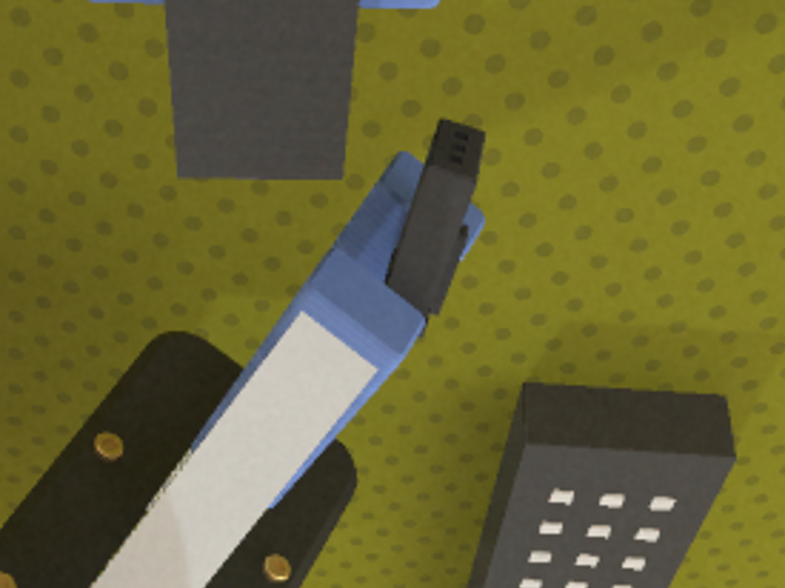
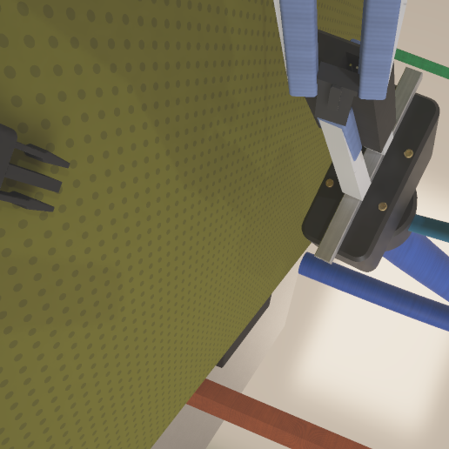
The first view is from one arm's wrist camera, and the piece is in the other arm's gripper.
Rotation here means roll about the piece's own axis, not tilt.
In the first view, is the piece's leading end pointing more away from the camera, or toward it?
toward

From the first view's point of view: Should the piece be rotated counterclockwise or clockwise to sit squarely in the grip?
clockwise

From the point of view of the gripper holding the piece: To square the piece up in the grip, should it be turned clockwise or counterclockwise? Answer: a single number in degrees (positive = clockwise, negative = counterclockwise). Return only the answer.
-12
